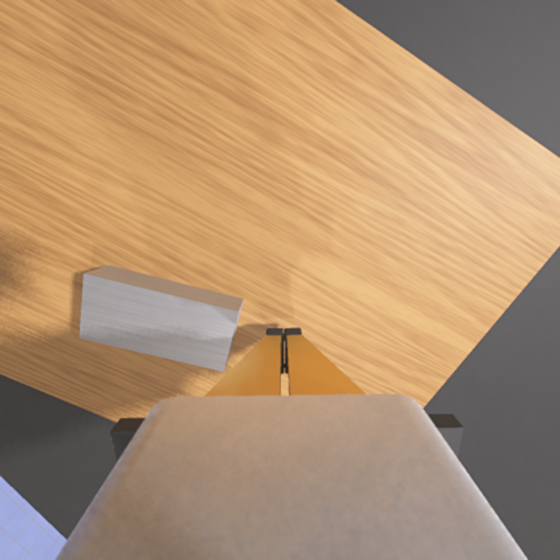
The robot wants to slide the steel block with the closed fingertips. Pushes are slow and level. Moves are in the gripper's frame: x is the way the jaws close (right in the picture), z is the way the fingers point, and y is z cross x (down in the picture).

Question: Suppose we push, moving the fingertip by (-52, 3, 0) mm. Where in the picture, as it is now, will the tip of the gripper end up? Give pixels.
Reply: (193, 340)

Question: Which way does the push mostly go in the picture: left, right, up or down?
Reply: left

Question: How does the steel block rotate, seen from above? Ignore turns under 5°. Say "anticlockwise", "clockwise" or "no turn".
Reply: clockwise
